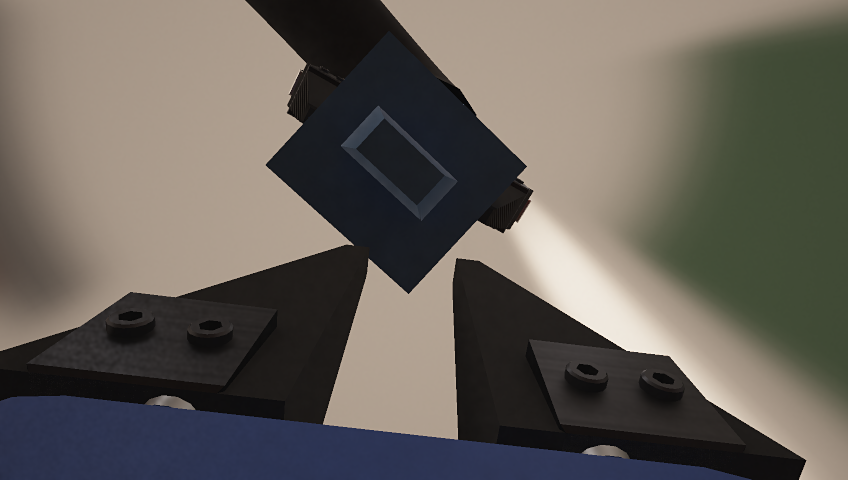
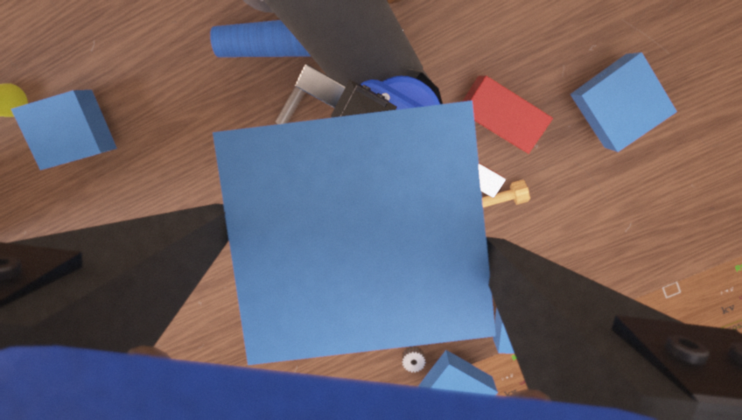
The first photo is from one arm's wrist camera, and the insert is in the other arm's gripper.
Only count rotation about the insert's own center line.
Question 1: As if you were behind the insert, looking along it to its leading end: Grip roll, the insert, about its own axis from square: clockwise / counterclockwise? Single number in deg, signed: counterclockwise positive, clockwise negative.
14

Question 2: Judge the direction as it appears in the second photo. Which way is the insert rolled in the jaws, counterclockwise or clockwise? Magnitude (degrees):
counterclockwise, 14°

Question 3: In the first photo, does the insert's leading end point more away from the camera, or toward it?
toward

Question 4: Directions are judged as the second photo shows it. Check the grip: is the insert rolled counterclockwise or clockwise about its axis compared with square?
counterclockwise

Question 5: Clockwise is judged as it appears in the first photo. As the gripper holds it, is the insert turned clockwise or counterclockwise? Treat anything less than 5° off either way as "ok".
clockwise
